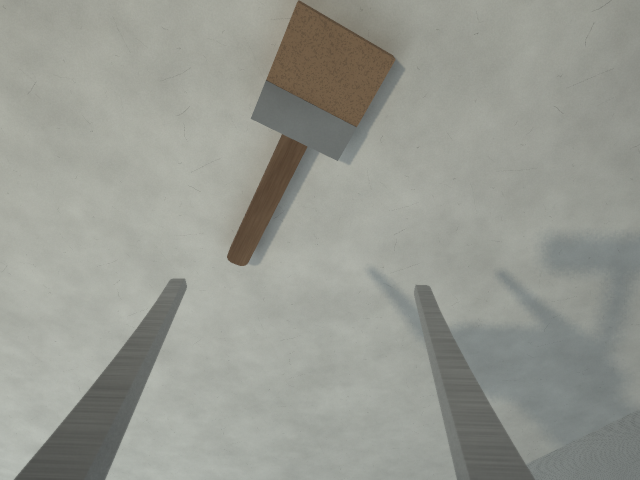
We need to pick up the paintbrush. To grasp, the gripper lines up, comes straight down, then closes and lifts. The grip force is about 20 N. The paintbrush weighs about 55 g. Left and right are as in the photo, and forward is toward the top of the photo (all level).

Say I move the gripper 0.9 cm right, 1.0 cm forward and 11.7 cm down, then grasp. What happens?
The fingers miss it, and close on air.

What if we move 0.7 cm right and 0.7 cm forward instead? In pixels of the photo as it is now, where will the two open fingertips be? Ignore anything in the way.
[200, 270] and [435, 276]

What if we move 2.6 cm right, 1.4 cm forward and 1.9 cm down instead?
[252, 230] and [472, 236]
